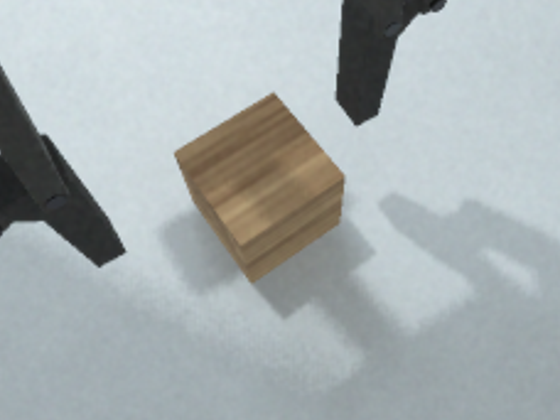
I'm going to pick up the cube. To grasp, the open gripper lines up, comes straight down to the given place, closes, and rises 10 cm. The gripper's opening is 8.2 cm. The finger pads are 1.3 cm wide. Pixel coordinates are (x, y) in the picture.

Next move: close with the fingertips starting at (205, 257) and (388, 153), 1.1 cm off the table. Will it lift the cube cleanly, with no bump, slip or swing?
Yes.
